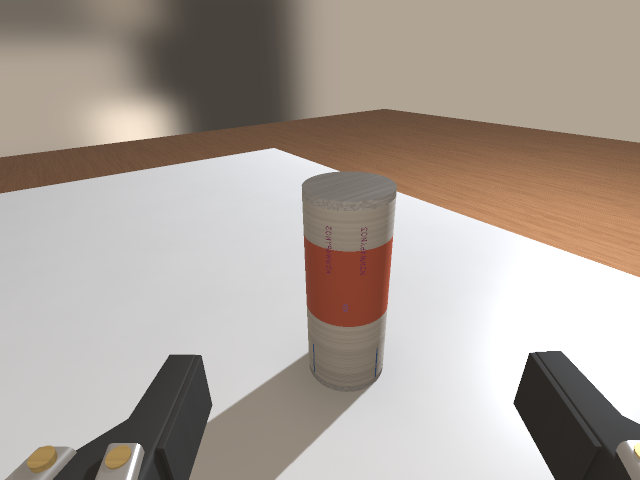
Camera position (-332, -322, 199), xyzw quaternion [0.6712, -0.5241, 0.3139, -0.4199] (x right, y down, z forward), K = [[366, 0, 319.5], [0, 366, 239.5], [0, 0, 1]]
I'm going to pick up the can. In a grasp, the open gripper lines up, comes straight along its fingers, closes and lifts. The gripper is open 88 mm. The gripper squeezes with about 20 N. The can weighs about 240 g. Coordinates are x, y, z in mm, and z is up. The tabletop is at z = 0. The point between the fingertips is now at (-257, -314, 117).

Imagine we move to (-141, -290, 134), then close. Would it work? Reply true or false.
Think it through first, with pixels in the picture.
Open fingertips: (273, 187) and (433, 185)
Their height above the table: 134 mm
Way in: clear.
The fingers overlap it by 23 mm from their tips.
Width at the pads: 52 mm
Once gripped, the pads press on it about 10° from head-on.
Weight: about 240 g
Center of mass: (347, 284)
The pads can hold that.
Answer: true

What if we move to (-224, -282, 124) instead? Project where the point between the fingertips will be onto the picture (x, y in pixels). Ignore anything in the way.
(292, 281)

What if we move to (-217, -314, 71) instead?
(373, 384)

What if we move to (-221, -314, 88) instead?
(374, 361)

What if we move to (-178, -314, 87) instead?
(384, 301)

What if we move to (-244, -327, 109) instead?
(408, 372)

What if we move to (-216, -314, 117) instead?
(379, 295)

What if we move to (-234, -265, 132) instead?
(236, 270)
